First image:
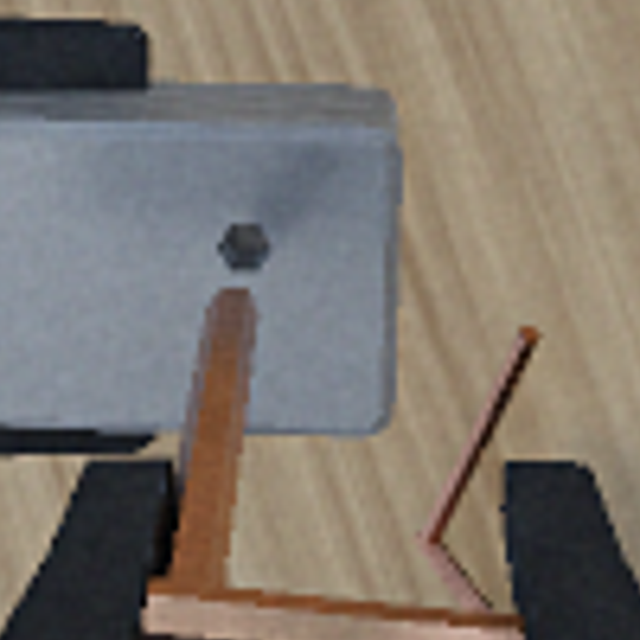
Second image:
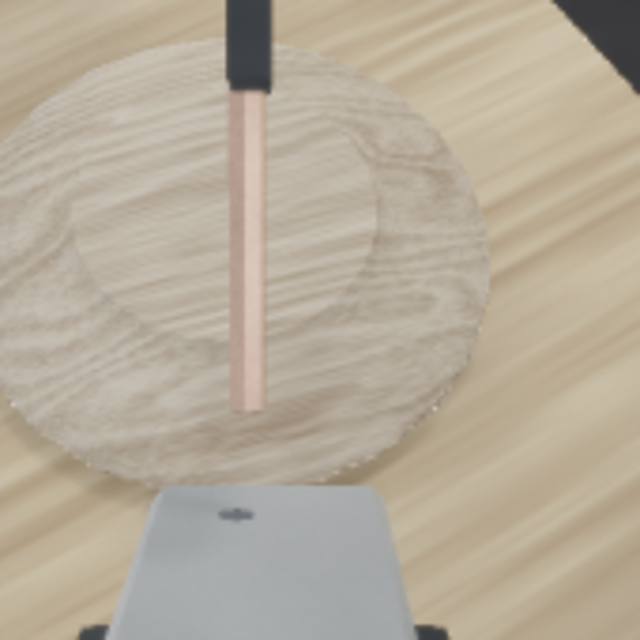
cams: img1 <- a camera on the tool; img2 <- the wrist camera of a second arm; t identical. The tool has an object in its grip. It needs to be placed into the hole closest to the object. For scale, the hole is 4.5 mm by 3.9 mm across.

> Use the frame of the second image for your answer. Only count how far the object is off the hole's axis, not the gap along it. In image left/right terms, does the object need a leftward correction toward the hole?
Yes
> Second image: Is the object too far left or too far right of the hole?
right
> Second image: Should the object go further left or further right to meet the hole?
left
